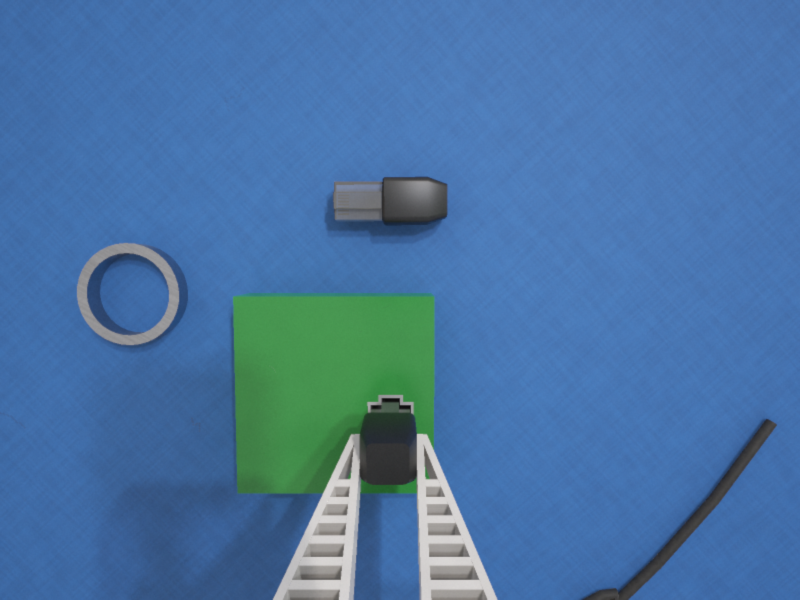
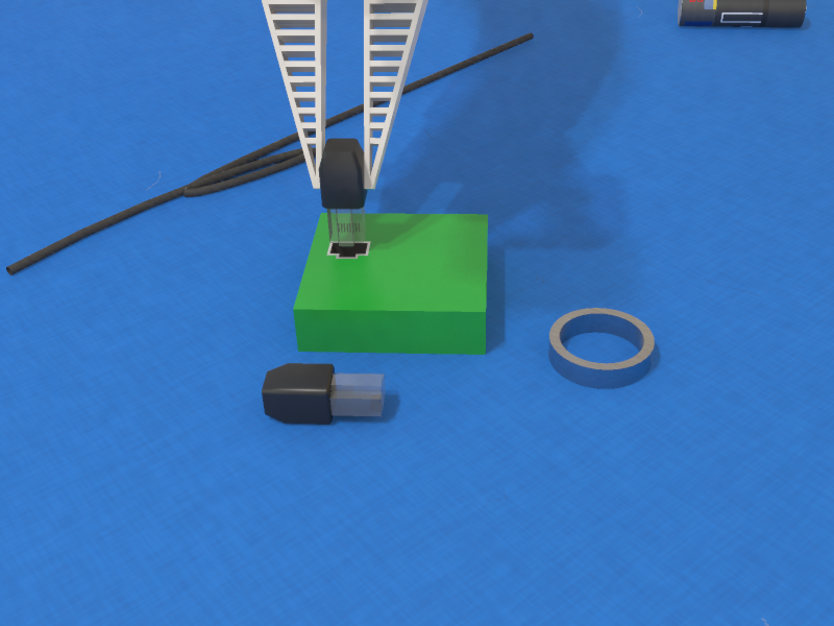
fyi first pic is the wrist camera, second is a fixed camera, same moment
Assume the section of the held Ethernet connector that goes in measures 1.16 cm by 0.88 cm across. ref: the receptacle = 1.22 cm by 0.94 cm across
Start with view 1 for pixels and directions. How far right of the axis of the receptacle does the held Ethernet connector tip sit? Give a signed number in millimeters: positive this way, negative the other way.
0
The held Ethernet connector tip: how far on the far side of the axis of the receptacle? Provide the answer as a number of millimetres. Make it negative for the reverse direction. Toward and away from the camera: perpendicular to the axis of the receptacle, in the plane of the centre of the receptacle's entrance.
0
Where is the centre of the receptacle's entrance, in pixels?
(390, 416)
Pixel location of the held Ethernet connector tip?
(390, 420)
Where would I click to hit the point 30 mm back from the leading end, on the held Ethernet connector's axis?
(388, 456)
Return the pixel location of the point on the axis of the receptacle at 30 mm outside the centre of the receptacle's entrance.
(388, 451)
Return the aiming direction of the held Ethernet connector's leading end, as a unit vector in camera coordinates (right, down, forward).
[0.00, -0.07, 1.00]
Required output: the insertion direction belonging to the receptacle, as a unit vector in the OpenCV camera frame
[0.00, -0.07, 1.00]
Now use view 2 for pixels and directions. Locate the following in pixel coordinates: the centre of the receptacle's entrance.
(348, 248)
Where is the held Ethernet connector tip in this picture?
(348, 238)
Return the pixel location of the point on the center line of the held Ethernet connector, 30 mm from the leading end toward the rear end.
(341, 158)
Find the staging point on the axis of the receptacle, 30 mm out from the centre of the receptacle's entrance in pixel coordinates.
(342, 169)
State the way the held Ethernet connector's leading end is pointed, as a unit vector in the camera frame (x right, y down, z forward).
[0.03, 0.82, 0.58]
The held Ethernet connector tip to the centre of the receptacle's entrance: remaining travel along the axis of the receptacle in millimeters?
4 mm
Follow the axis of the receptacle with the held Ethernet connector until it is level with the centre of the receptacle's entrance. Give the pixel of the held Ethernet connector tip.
(348, 248)
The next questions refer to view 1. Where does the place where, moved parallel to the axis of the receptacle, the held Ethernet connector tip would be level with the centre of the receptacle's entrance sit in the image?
(390, 416)
